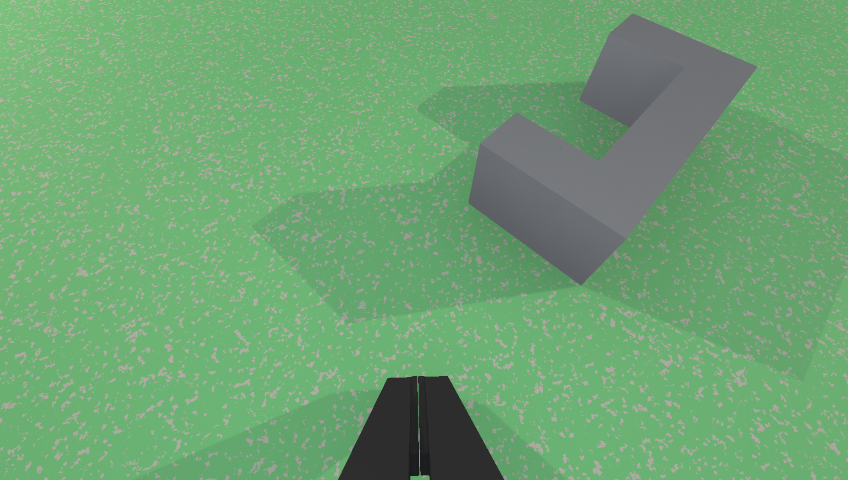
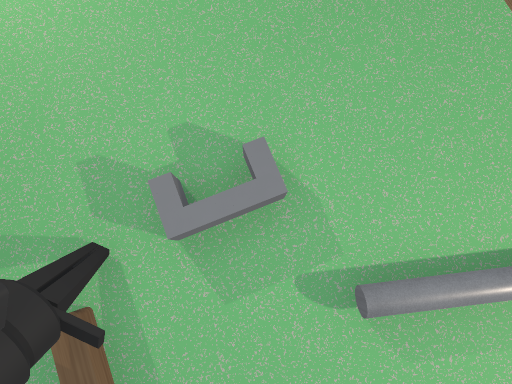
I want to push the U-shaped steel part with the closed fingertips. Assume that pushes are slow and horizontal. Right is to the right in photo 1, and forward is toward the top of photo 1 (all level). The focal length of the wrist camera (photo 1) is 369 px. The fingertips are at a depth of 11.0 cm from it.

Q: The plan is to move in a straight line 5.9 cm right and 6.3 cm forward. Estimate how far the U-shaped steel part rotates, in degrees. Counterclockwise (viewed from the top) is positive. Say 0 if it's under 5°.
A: 0

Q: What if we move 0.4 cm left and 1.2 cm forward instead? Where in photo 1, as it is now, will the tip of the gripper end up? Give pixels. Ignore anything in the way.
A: [405, 343]

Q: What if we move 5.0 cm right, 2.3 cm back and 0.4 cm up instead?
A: [608, 478]
